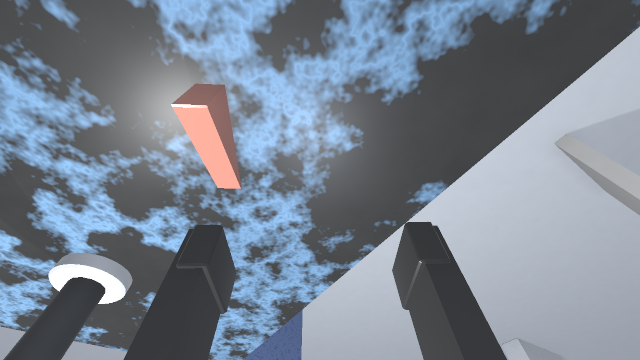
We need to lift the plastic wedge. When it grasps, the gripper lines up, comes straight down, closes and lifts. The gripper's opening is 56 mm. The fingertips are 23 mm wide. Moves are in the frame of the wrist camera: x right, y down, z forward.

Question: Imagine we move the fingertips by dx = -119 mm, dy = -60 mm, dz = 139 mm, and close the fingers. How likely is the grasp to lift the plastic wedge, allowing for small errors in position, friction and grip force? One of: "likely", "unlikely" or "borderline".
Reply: unlikely
